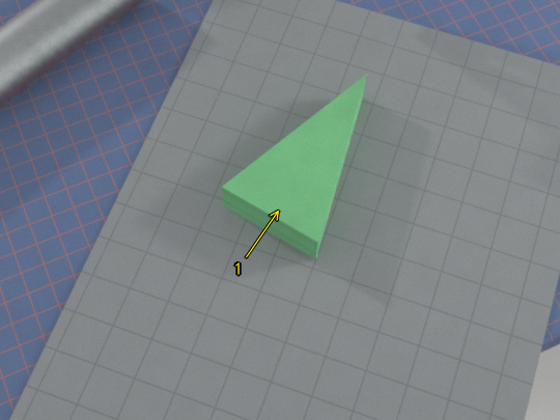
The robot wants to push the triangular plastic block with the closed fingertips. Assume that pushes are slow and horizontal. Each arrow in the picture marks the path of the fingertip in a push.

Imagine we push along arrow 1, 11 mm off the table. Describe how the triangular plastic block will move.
It slides along with almost no turn.
